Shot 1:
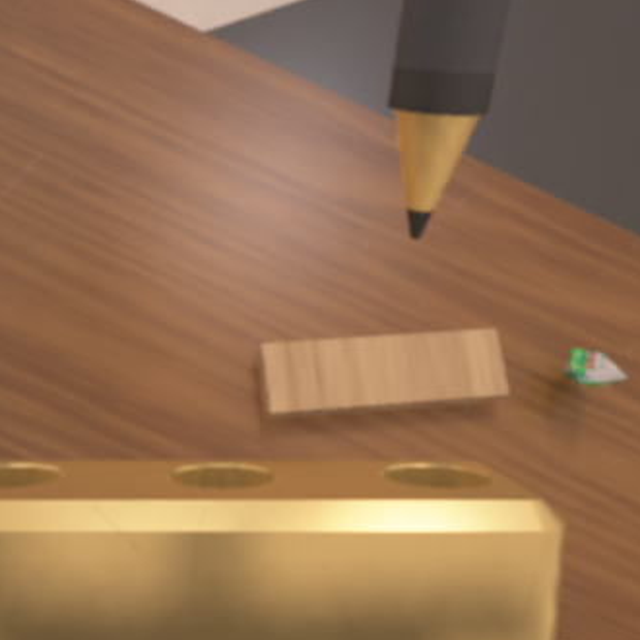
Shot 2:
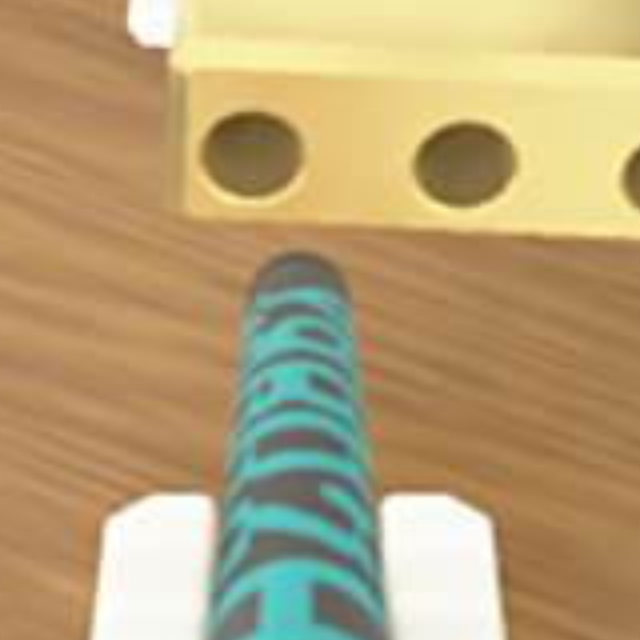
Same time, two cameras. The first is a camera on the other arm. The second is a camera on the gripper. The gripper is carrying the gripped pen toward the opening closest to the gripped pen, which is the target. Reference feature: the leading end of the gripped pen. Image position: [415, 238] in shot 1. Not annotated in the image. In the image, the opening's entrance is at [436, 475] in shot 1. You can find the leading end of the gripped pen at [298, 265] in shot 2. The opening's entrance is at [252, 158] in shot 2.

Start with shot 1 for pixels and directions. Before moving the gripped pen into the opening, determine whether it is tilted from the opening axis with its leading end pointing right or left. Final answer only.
Left

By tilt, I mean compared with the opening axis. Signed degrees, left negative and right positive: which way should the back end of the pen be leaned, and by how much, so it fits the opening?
-7°

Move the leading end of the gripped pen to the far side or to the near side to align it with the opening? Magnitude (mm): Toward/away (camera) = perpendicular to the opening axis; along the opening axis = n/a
5.1 mm to the far side

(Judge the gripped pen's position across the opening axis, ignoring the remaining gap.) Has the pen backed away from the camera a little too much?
No

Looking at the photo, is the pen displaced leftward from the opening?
Yes

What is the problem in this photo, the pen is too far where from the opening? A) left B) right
A

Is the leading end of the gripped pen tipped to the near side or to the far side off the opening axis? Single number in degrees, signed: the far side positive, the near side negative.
19

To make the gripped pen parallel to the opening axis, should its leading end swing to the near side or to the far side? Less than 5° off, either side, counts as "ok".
Near side
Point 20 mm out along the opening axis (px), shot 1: [446, 302]
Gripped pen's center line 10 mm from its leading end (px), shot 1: [432, 137]
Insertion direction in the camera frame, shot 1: [0.00, 0.98, 0.18]
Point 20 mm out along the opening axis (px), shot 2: [250, 256]
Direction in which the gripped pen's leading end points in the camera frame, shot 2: [-0.01, -0.15, 0.99]
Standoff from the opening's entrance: 26.7 mm
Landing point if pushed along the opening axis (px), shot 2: [295, 131]
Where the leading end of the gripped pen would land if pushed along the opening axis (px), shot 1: [403, 482]
